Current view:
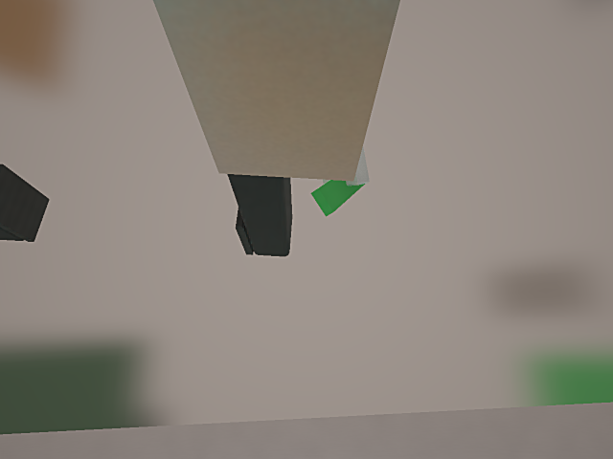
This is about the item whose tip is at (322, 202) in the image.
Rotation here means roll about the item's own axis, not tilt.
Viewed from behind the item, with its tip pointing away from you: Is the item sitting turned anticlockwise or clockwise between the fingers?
clockwise
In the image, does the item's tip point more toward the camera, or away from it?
toward
